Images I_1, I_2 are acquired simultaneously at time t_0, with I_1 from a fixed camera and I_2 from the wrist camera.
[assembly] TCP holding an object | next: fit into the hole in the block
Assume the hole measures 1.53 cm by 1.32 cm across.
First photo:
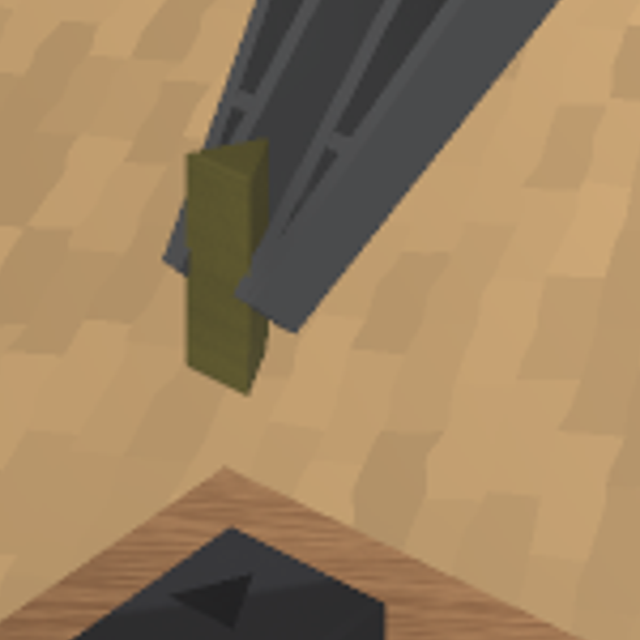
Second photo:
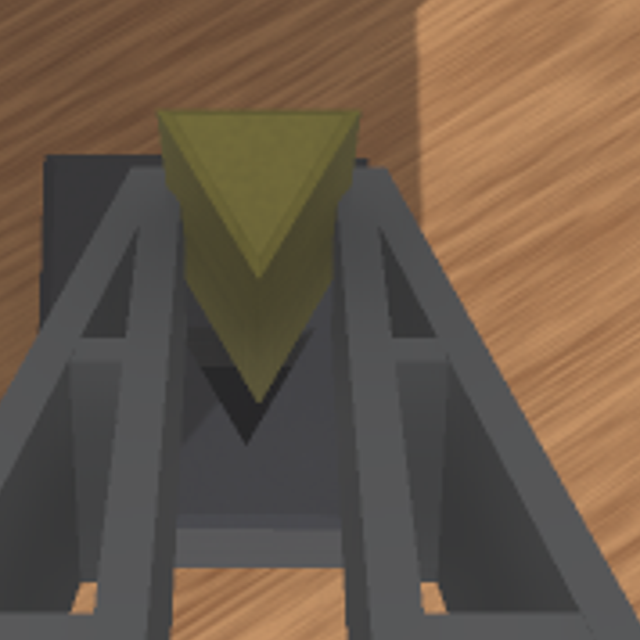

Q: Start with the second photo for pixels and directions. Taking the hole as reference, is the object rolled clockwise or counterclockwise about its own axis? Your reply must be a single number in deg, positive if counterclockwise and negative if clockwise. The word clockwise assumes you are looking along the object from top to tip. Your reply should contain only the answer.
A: 0

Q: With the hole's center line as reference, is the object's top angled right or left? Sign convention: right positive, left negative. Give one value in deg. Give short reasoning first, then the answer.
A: Tip at [258, 314]
30 mm back along its center line: [258, 213]
If it were straight, that would be at [271, 212]
The difference has a component of 13.1 px left
At about 13.3 px/mm, that's 13.1 / 13.3 = 1.0 mm
Its top leans asin(1.0 / 30) = 2° that way, so its tip points right
Answer: -2

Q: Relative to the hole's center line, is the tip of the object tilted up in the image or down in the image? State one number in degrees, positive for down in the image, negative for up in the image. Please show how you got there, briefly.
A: Tip at [258, 314]
30 mm back along its center line: [258, 213]
If it were straight, that would be at [271, 212]
The difference has a component of 0.6 px down in the image
At about 12.7 px/mm, that's 0.6 / 12.7 = 0.0 mm
Its top leans asin(0.0 / 30) = 0° that way
Answer: 0

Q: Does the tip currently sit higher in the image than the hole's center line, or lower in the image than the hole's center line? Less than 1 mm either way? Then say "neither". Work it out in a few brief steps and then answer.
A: Tip at [258, 314], hole at [246, 366]
Gap along the axis ≈ 41.9 mm
Pushed straight in, it lands at [246, 412]
Its miss has a component of 46.3 px down in the image
Scale that way ≈ 9.03 px/mm
Offset = 46.3 / 9.03 = 5.1 mm
Answer: lower
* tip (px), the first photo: [233, 373]
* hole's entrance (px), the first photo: [218, 599]
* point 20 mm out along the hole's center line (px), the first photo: [215, 499]
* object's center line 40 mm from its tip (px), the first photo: [234, 165]
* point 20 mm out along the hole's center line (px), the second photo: [251, 320]
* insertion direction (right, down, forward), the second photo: [-0.03, 0.30, 0.95]
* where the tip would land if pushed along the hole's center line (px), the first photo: [239, 583]
